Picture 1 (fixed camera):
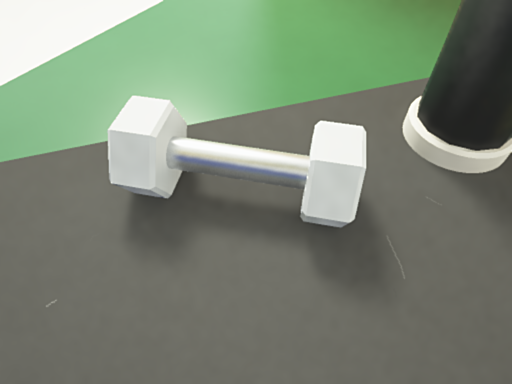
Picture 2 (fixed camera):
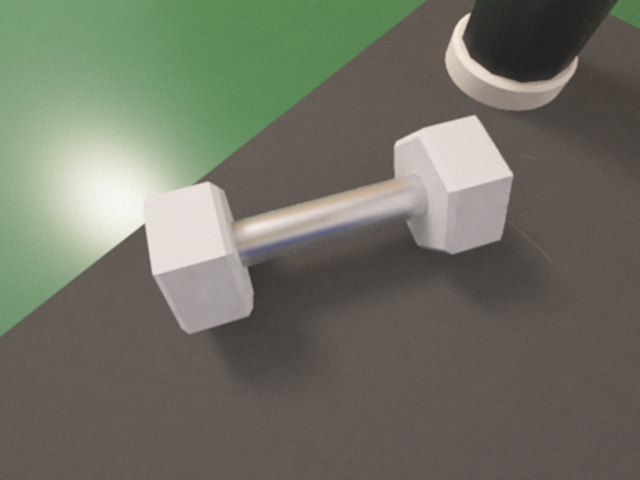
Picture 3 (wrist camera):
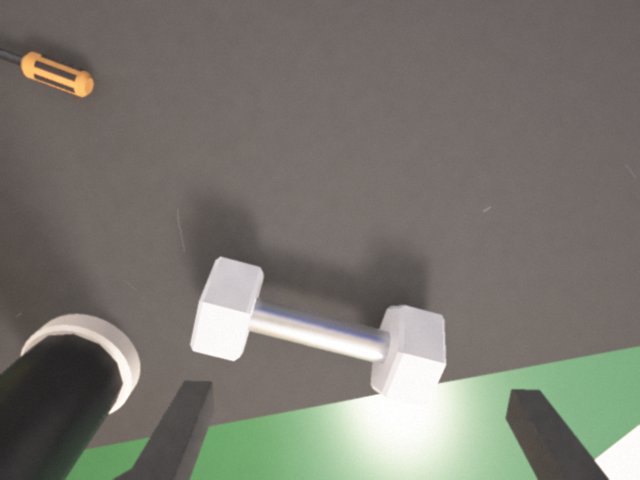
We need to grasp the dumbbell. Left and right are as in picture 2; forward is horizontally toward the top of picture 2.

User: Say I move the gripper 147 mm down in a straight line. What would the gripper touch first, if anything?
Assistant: Nothing
